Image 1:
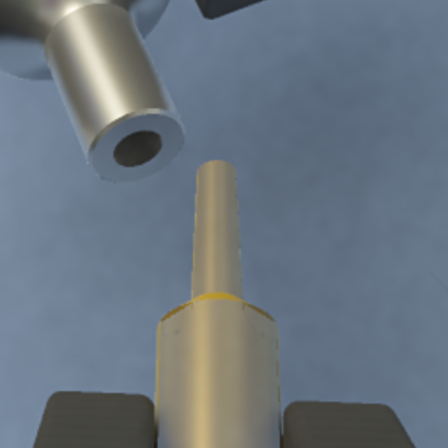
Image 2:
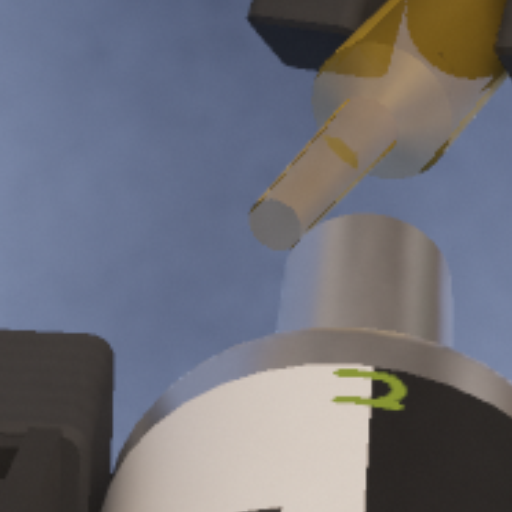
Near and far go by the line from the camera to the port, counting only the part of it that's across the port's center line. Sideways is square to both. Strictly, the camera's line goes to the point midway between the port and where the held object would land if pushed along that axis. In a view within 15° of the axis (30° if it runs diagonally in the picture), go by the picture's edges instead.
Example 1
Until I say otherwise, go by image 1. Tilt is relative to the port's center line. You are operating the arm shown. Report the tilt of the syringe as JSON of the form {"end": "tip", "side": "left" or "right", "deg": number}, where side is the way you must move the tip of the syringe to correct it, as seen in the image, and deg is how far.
{"end": "tip", "side": "left", "deg": 20}
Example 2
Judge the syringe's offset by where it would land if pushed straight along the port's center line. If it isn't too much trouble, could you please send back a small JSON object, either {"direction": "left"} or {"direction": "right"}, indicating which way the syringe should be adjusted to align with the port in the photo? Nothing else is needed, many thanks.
{"direction": "left"}
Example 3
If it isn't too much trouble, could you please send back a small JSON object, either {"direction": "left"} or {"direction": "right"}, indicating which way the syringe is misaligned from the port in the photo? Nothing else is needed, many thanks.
{"direction": "right"}
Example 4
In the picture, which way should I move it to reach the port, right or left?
left
